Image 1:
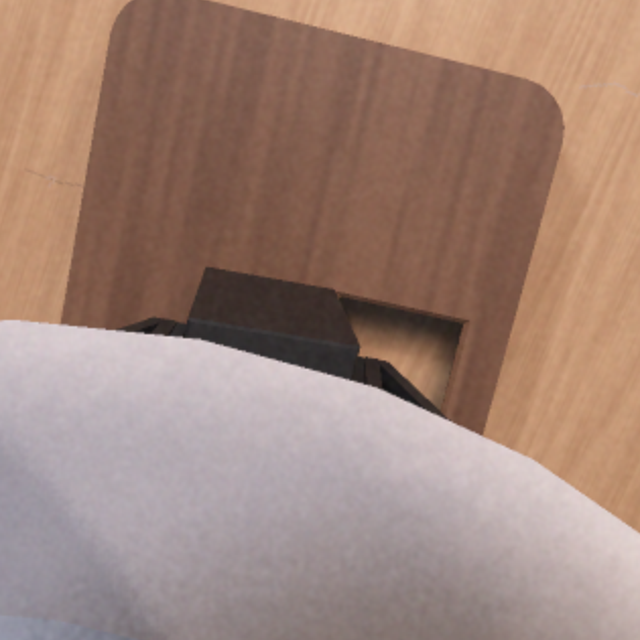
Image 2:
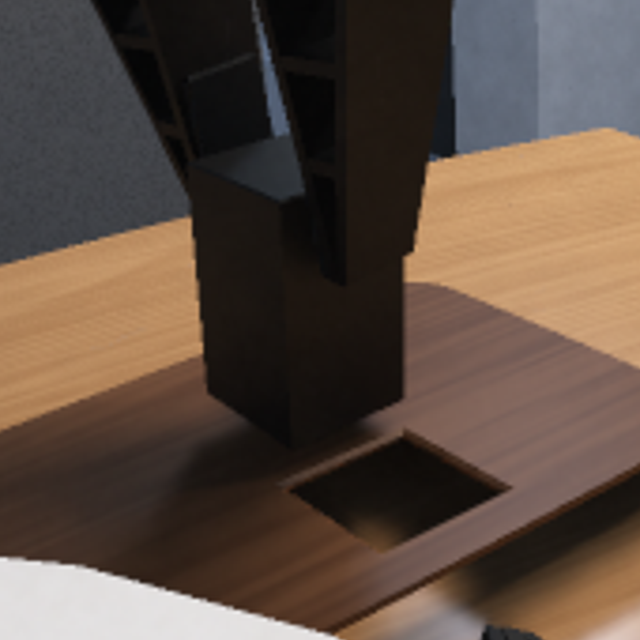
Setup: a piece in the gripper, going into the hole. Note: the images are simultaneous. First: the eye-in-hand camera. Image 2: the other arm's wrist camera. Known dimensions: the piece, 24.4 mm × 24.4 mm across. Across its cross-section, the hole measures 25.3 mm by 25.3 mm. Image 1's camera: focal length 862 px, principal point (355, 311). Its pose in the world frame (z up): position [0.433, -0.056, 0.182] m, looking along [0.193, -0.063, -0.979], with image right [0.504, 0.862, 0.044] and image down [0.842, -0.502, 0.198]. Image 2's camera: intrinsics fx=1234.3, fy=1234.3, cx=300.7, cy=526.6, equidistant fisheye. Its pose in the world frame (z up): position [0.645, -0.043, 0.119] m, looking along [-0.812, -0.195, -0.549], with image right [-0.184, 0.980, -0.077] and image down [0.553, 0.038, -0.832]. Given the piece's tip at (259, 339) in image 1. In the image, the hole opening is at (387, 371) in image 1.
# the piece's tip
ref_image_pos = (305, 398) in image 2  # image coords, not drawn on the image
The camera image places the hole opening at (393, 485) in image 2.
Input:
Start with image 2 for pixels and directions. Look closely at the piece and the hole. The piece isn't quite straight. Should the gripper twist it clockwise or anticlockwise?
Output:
clockwise
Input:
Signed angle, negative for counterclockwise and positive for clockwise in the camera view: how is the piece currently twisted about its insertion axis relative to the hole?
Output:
-2°
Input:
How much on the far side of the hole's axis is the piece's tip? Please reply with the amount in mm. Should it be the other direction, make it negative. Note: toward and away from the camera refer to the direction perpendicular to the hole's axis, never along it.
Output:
22.5
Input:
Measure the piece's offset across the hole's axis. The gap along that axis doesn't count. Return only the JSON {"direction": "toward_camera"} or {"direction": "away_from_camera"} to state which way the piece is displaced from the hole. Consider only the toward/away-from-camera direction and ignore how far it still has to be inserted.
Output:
{"direction": "away_from_camera"}
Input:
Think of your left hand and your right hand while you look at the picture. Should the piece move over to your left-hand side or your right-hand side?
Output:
It should move over to the right-hand side.
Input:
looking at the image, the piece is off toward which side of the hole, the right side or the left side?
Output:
the left side
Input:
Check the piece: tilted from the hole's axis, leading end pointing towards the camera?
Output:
No
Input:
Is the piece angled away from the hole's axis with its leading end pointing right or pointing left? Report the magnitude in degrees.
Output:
Left, 2°
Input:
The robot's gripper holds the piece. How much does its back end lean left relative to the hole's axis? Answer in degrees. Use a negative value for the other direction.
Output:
-2
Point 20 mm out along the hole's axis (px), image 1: (397, 401)
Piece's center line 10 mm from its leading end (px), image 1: (259, 353)
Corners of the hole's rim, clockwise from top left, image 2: (283, 484), (403, 431), (505, 488), (382, 549)
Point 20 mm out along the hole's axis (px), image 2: (388, 373)
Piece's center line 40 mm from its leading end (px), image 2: (295, 181)
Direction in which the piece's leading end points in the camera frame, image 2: [0.04, 0.80, 0.60]
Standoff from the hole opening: 5.1 mm
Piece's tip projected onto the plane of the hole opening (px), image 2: (307, 423)
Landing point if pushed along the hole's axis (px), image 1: (261, 333)
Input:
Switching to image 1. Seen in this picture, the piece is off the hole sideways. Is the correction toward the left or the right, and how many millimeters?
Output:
Toward the right, 25.0 mm
